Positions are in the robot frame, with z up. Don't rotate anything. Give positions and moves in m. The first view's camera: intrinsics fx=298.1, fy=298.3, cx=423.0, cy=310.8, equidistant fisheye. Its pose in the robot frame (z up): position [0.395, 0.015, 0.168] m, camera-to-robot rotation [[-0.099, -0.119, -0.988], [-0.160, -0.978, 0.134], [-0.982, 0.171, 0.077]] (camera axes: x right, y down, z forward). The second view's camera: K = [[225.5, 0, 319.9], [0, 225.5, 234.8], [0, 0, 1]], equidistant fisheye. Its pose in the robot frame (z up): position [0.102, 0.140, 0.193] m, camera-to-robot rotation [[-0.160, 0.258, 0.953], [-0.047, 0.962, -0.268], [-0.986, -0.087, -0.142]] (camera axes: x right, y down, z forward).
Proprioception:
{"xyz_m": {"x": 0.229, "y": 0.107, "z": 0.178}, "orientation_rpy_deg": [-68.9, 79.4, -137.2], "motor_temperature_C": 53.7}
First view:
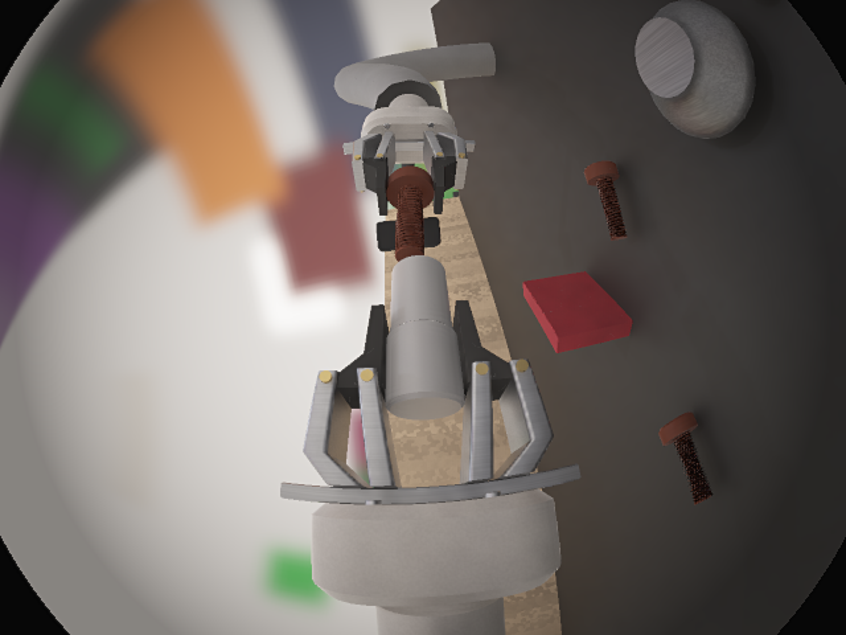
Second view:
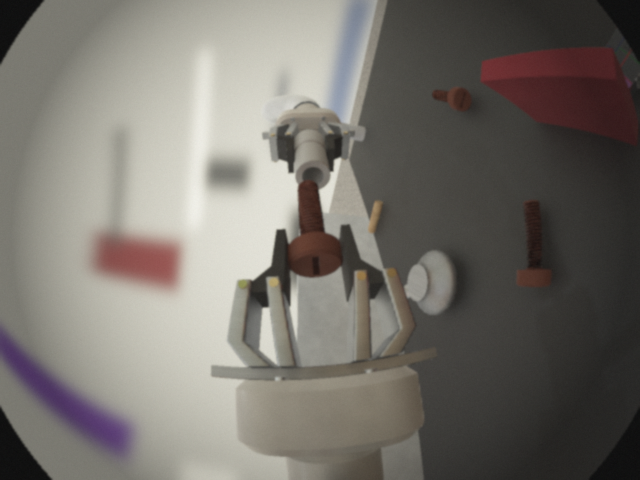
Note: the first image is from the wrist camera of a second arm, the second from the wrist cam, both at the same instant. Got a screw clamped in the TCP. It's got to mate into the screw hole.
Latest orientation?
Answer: [-68.9, 79.4, -137.2]

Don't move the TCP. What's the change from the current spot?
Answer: {"x": 0.000, "y": 0.000, "z": 0.000}
